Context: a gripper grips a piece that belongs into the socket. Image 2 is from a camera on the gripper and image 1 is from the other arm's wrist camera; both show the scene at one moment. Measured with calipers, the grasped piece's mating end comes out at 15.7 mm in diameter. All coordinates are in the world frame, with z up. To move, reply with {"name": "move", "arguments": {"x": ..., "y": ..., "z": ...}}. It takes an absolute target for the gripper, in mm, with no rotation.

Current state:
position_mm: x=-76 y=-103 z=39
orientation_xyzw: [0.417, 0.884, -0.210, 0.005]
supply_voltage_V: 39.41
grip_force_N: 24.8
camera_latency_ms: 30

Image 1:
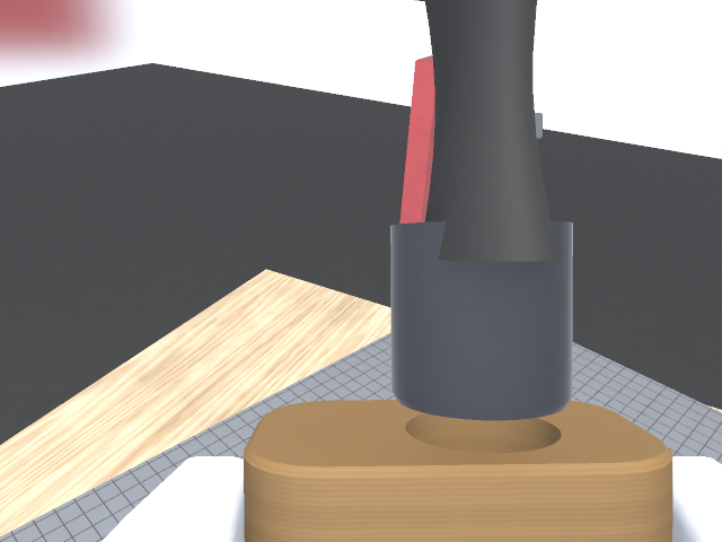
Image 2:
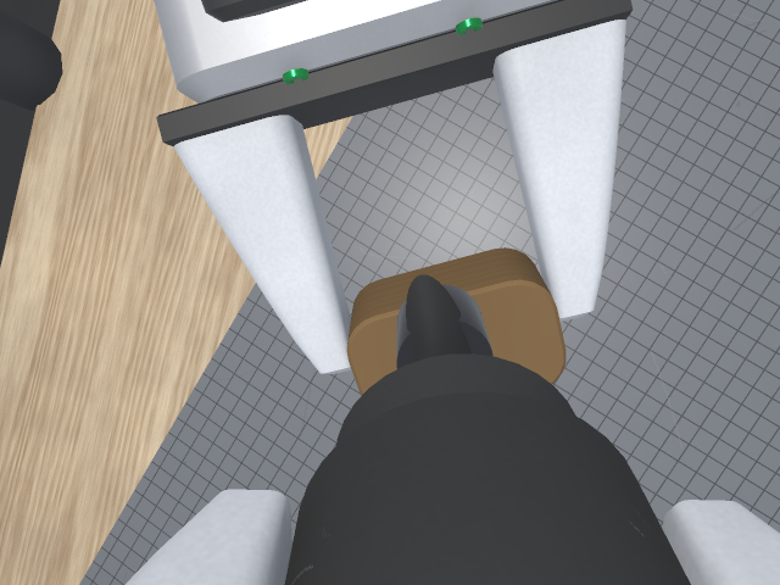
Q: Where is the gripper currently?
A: x=-76 y=-103 z=39
